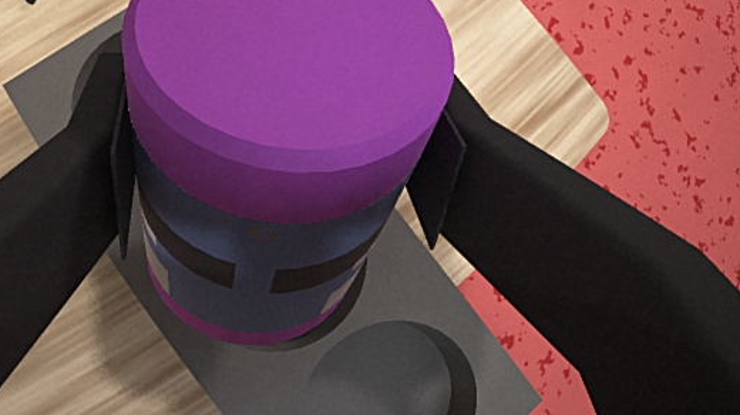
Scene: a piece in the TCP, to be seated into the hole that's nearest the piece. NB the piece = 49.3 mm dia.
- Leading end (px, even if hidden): (251, 250)
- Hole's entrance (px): (274, 259)
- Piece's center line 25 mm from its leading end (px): (261, 199)
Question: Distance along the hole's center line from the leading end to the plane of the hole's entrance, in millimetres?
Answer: Unclear when looking along the axis: about 19 to 38 mm. A side view would help.
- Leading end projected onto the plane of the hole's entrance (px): (241, 256)
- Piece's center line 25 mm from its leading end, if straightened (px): (262, 242)
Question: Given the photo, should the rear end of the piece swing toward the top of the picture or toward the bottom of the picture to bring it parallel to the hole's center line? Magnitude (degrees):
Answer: 22 degrees down
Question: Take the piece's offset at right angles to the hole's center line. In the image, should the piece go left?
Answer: No
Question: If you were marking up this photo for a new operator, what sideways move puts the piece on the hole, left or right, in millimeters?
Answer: Right, 9.3 mm
